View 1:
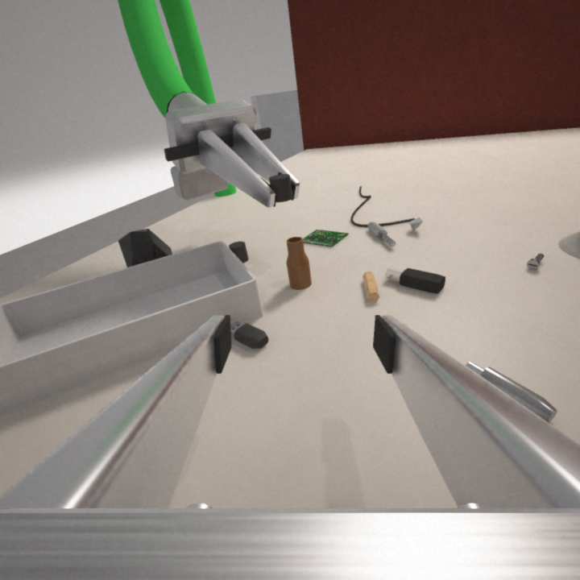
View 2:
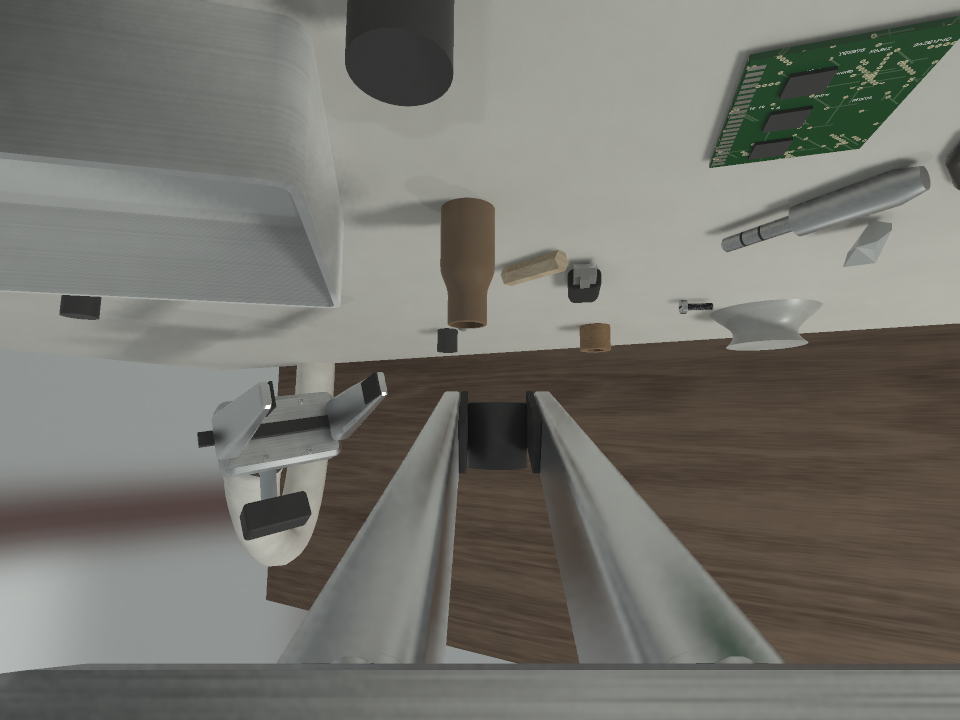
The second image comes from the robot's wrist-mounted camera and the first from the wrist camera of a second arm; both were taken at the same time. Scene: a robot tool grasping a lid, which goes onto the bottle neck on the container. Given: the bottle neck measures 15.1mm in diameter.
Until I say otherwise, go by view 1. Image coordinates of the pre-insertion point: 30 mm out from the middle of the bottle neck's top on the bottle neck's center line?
(289, 206)
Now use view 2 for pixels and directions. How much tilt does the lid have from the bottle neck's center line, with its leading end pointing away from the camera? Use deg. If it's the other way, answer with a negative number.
0
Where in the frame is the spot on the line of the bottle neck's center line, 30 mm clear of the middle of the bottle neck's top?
(466, 403)
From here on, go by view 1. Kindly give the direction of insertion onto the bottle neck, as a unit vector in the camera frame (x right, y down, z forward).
[0.14, 0.85, 0.51]
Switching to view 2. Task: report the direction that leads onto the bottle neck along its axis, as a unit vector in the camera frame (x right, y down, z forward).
[0.00, -0.99, 0.12]
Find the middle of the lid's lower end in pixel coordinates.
(497, 402)
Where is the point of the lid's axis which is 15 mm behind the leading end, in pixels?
(497, 449)
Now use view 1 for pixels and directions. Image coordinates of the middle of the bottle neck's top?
(294, 239)
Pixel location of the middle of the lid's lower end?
(282, 199)
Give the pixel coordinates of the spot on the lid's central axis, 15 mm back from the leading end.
(280, 182)
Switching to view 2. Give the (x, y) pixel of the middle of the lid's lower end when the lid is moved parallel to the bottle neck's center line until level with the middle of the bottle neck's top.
(497, 310)
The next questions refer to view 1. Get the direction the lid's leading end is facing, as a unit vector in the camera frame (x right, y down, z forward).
[0.14, 0.85, 0.51]
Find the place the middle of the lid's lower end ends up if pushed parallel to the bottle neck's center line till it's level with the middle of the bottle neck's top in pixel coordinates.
(287, 230)
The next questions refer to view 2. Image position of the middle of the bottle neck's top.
(467, 325)
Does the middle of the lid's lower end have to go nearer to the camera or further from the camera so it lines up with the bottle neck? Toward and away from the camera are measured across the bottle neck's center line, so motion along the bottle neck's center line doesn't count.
Further
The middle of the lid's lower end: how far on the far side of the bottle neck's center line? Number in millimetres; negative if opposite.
-24
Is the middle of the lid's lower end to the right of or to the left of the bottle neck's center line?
Right
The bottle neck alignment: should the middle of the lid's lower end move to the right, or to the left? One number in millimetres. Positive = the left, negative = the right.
11
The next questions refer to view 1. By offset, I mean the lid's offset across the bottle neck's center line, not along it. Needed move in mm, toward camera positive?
26 mm
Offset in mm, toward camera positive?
-26 mm
